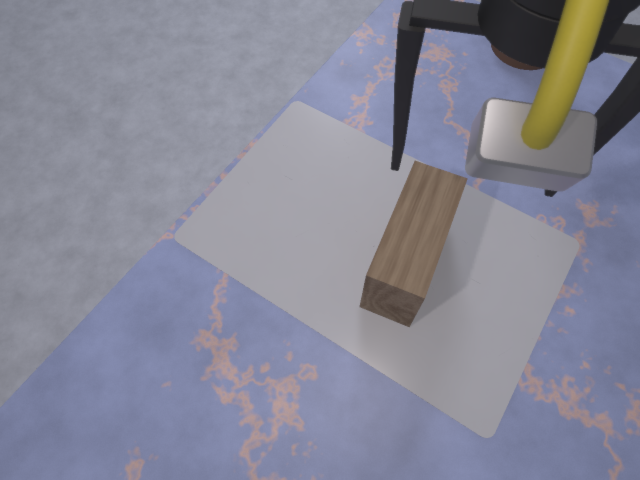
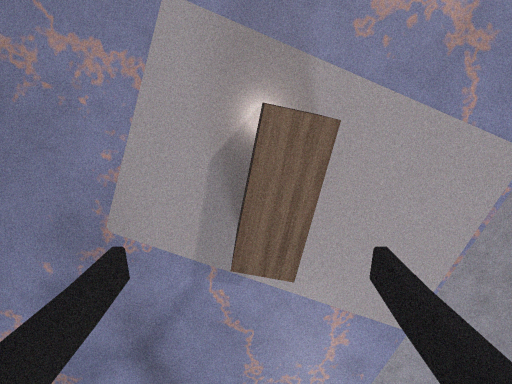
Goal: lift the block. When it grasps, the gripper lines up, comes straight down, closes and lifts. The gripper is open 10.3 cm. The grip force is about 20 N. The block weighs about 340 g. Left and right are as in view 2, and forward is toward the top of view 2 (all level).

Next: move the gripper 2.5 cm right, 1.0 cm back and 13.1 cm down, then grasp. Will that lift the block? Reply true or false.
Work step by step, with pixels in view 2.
Open fingertips: (223, 190) and (341, 190)
Their height above the table: 4.6 cm
Way in: clear.
The fingers overlap it by 3.6 cm from their tips.
Width at the pads: 5.6 cm
Once gripped, the pads press on it about 10° from head-on.
Weight: about 340 g
Center of mass: (277, 186), 0.3 cm horizontally from the middle of where it's gripped
The pads can hold that.
Answer: true
